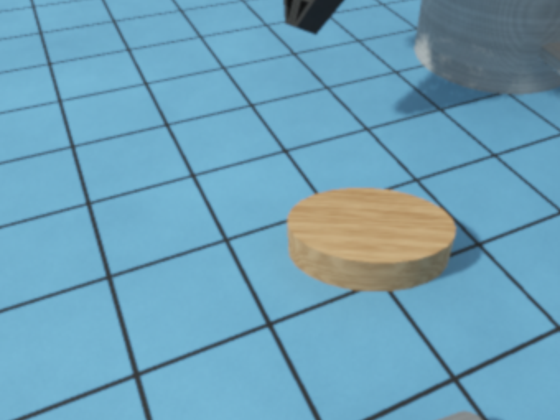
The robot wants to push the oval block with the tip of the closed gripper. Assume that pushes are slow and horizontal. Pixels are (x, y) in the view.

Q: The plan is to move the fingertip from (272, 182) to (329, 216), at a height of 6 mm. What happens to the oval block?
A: It slides along with almost no turn.
